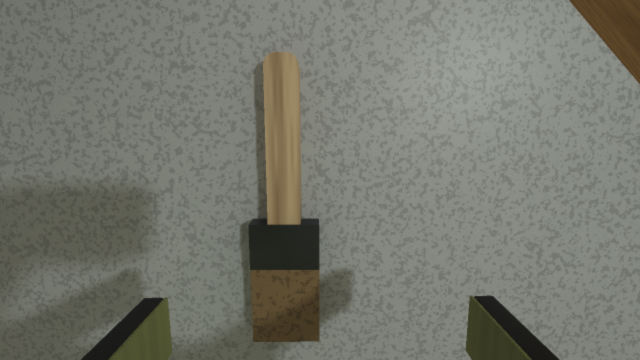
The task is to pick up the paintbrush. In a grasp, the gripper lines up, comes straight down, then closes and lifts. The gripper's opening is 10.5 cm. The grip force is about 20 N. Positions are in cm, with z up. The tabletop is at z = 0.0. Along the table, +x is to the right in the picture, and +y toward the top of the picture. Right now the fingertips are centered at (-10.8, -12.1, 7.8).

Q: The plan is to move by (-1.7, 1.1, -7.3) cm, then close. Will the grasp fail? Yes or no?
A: No
